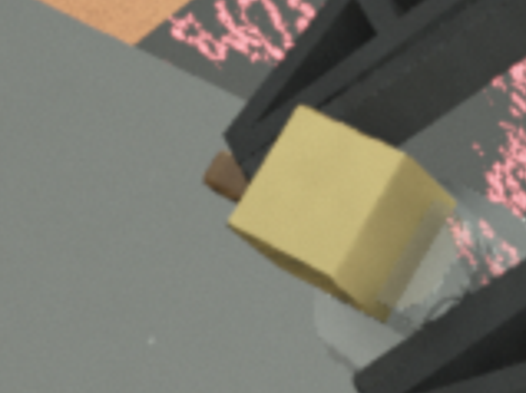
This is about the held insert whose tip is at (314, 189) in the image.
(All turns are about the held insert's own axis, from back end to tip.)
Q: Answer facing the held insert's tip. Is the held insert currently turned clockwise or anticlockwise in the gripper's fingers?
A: Anticlockwise
